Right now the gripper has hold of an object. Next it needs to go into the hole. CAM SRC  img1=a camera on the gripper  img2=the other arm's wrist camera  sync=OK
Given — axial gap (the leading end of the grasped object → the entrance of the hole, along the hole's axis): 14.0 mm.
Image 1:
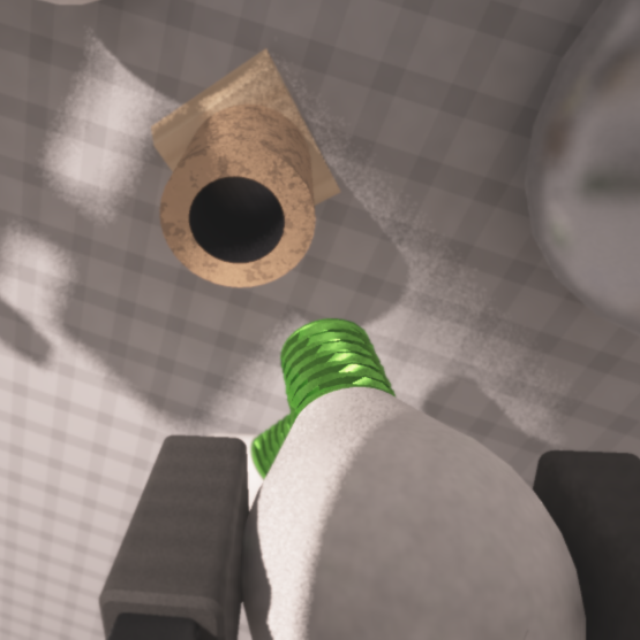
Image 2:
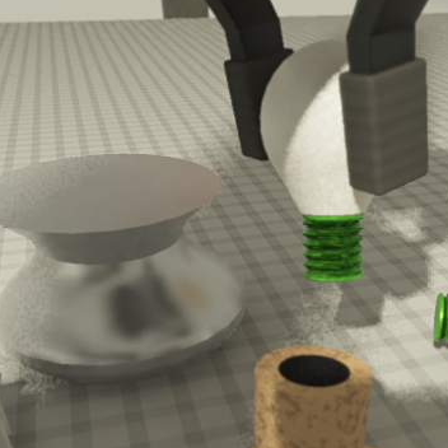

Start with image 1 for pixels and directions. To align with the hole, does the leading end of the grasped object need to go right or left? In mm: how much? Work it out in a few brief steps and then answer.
Leading end at (324, 352), hole at (236, 222)
Gap along the axis ≈ 14.0 mm
Pushed straight in, it lands at (320, 298)
Its miss has a component of 87.4 px right
Scale that way ≈ 6.05 px/mm
Offset = 87.4 / 6.05 = 14.4 mm
Answer: Left, 14.4 mm
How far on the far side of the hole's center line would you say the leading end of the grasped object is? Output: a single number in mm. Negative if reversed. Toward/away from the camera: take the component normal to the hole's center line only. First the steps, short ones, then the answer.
Image 1: leading end at (324, 352), hole at (236, 222)
Image 2: leading end at (332, 276), hole at (314, 370)
Let g be the gap along the axis, d the offset away from image 1's camera, and s the offset to the right in image 1
s ≈ 14.5 mm
In image 1 it looks 15.9 mm out along the axis: 0.45 g + 0.87 d - 0.18 s = 15.9
In image 2 it looks 21.4 mm out along the axis: 0.9 g + 0.27 d + 0.36 s = 21.4
Solving: g = 13.7 mm, d = 14.2 mm
Answer: 14.2
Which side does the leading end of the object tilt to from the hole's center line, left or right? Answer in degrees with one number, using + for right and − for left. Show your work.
Leading end at (324, 352)
30 mm back along its center line: (389, 555)
If it were straight, that would be at (340, 553)
The difference has a component of 50.4 px right
At about 10.38 px/mm, that's 50.4 / 10.38 = 4.9 mm
Its tail end leans asin(4.9 / 30) = 9° that way, so its leading end points left
Answer: -9
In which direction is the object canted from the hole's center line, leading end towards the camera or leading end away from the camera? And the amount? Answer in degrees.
0 degrees
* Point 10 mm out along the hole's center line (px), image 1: (229, 253)
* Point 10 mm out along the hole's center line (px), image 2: (317, 325)
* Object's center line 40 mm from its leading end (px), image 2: (332, 77)
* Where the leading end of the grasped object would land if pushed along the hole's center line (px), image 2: (327, 333)
